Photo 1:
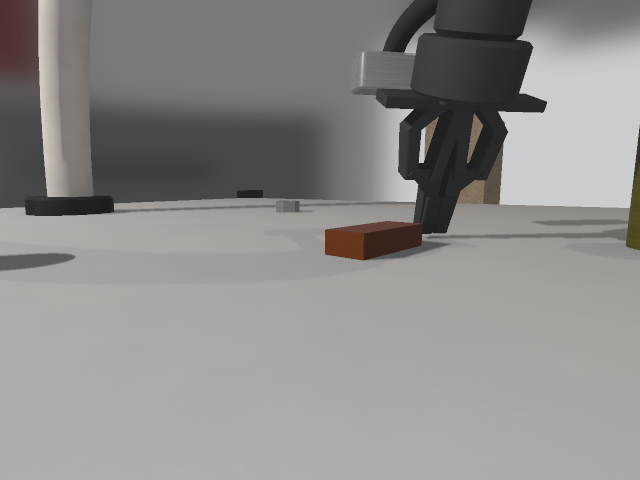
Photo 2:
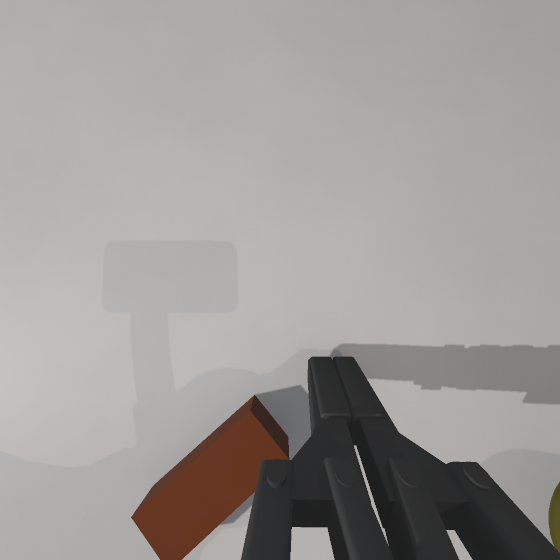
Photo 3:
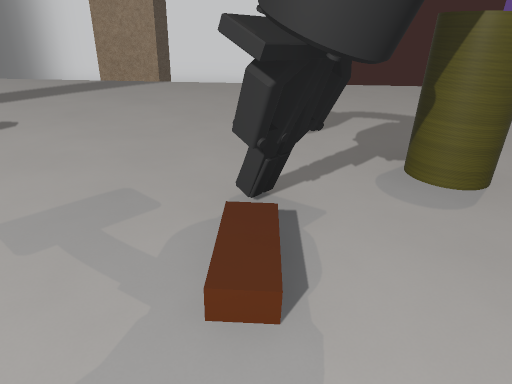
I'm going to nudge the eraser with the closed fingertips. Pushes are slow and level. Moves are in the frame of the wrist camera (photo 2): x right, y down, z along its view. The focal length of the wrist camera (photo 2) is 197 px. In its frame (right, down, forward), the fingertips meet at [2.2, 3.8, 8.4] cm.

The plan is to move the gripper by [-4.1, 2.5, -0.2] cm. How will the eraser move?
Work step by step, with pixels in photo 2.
The push goes from [330, 368] to [233, 431].
In photo 2, it goes mostly left.
The center of mass is at [216, 473].
The push's line passes above the center of mass.
Pushing left, above the center of mass, turns it counterclockwise.
Answer: It slides, and turns counterclockwise by about 15° (seen from above).
